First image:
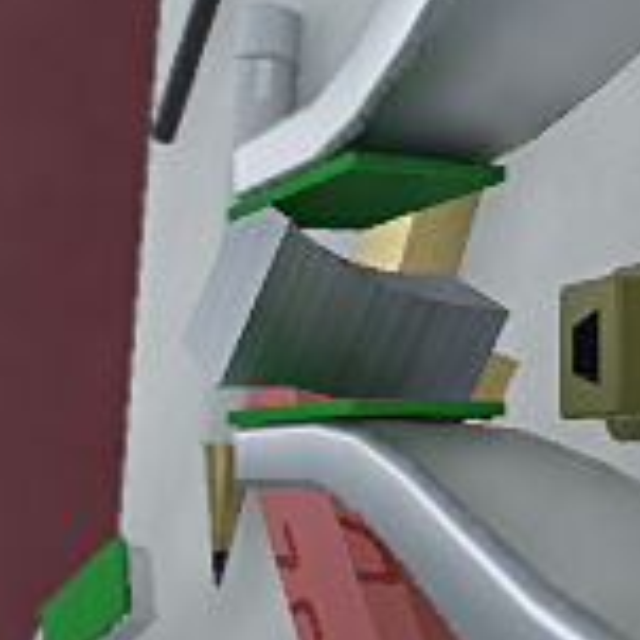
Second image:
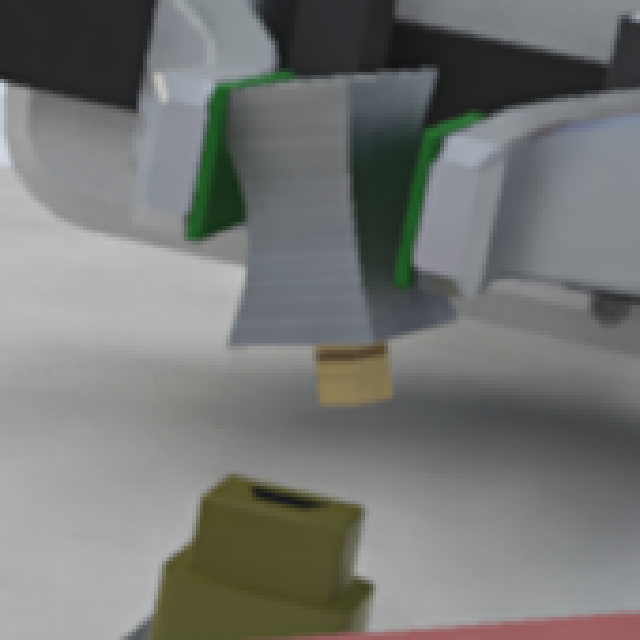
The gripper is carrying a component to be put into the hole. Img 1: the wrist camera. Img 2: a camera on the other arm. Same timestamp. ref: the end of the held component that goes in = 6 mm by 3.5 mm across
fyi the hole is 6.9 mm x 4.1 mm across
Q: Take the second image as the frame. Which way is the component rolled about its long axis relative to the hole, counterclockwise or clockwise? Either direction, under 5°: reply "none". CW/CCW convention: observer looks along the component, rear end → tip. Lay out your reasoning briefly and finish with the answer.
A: Across its tip, its midline runs from (320, 402) to (380, 401)
Matched to the hole, that would run from (315, 404) to (385, 399)
So it's rolled about 21° clockwise
Answer: Clockwise
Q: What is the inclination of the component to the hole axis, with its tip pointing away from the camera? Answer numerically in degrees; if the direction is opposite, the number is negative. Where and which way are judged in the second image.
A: -4
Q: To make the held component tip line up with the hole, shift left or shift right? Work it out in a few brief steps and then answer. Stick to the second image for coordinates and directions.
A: Tip at (350, 402), hole at (285, 499)
Gap along the axis ≈ 9.2 mm
Pushed straight in, it lands at (328, 509)
Its miss has a component of 44.7 px right
Scale that way ≈ 12.22 px/mm
Offset = 44.7 / 12.22 = 3.7 mm
Answer: Left
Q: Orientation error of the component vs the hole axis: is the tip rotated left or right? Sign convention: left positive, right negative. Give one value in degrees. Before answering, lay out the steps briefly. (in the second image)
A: Tip at (350, 402)
20 mm back along its center line: (326, 155)
If it were straight, that would be at (399, 160)
The difference has a component of 72.3 px left
At about 12.53 px/mm, that's 72.3 / 12.53 = 5.8 mm
Its rear end leans asin(5.8 / 20) = 17° that way, so its tip points right
Answer: -17
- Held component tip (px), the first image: (497, 387)
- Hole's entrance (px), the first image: (586, 348)
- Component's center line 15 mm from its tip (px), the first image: (349, 330)
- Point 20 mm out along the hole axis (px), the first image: (385, 340)
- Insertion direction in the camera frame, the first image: [0.92, 0.00, 0.40]
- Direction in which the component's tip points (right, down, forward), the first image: [0.87, 0.29, 0.39]
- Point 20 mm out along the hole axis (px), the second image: (332, 262)
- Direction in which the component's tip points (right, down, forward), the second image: [0.09, 0.98, 0.15]
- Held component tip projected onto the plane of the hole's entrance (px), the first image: (586, 390)
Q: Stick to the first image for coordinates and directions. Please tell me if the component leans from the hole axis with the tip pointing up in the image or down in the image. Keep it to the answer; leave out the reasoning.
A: Down
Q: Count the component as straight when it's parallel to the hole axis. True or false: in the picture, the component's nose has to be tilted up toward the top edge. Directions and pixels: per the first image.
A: True
